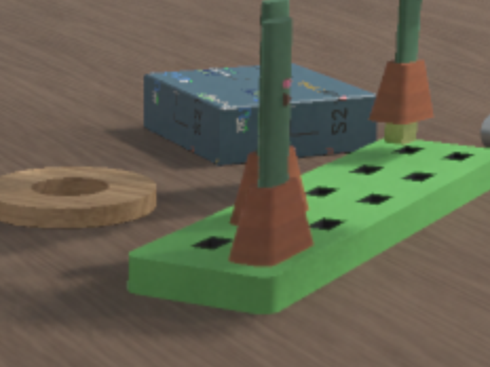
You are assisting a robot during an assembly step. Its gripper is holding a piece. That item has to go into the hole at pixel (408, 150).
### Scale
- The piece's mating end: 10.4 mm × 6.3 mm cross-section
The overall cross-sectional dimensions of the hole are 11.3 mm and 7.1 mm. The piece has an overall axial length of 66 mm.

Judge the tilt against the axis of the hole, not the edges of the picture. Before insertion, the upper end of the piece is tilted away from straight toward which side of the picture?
Right
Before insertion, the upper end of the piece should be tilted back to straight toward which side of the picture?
Left
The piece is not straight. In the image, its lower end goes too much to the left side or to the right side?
left
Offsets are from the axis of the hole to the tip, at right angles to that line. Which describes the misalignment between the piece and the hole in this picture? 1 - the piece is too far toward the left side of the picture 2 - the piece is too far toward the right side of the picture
1
